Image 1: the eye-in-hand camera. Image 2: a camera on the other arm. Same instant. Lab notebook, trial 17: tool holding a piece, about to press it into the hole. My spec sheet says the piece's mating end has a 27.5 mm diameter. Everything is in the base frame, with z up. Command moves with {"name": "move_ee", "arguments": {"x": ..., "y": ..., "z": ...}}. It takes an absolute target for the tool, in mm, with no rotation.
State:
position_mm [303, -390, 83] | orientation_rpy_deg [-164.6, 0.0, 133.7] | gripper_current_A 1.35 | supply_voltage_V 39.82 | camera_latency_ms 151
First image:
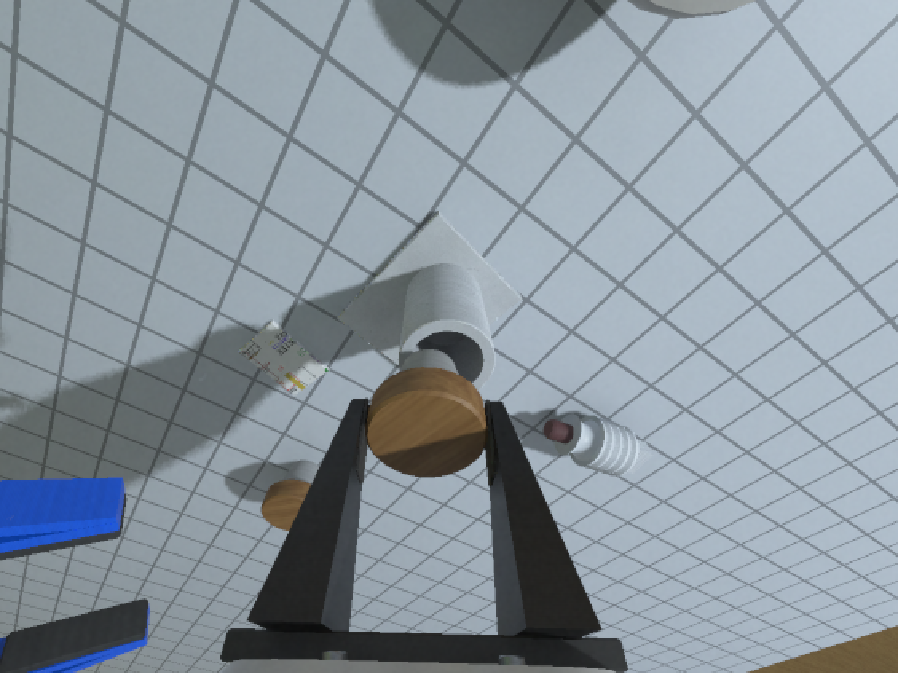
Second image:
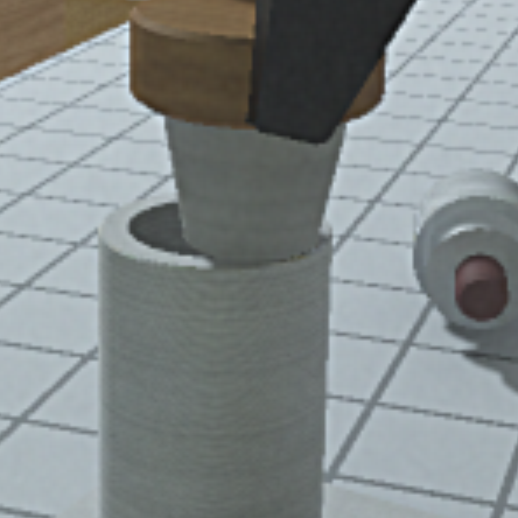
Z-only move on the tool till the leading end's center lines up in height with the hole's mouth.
{"name": "move_ee", "arguments": {"x": 303, "y": -390, "z": 83}}
